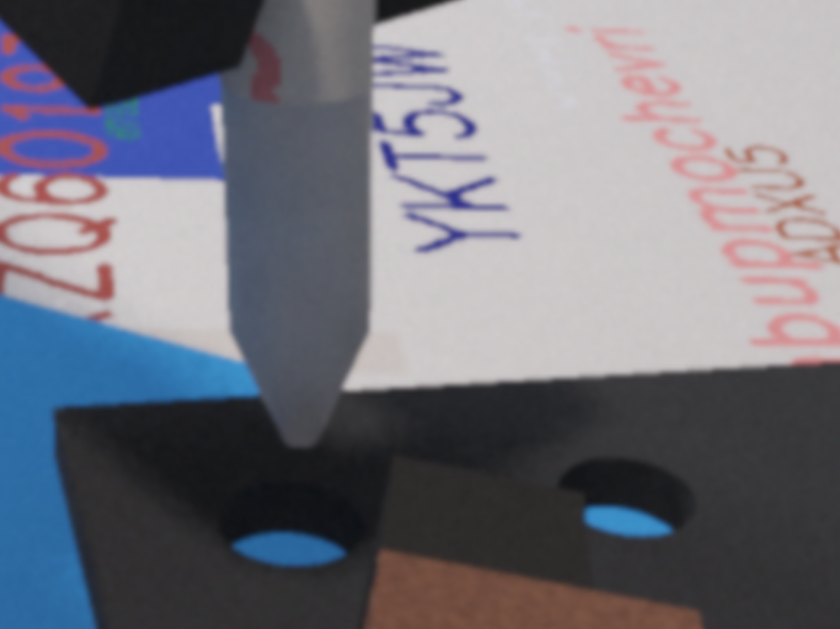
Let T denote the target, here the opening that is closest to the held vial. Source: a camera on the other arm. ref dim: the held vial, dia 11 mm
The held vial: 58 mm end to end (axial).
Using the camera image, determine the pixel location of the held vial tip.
[301, 439]
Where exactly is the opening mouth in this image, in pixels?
[291, 521]
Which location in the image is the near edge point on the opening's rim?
[288, 564]
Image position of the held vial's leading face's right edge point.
[318, 439]
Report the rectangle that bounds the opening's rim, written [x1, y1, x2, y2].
[216, 481, 364, 565]
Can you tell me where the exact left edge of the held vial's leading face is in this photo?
[284, 438]
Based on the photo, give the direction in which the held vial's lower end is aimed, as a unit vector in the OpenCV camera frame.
[-0.03, 0.84, 0.54]
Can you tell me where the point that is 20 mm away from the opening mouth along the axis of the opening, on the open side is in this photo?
[305, 306]
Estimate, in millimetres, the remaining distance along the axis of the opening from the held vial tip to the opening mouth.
8.7 mm
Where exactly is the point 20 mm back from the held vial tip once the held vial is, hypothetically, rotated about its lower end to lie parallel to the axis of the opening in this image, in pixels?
[317, 208]
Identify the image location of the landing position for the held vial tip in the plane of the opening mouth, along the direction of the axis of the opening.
[295, 529]
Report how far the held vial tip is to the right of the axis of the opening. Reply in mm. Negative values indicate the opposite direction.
0.4
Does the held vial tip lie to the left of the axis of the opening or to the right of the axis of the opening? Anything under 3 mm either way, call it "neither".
neither
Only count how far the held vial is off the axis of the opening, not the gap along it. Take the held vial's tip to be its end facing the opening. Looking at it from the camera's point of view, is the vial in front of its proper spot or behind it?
front
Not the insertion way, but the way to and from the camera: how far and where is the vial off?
1.0 mm too close to the camera
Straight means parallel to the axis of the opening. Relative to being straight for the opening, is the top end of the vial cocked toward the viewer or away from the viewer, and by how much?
Away from the viewer, 3°
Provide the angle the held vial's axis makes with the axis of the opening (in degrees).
5
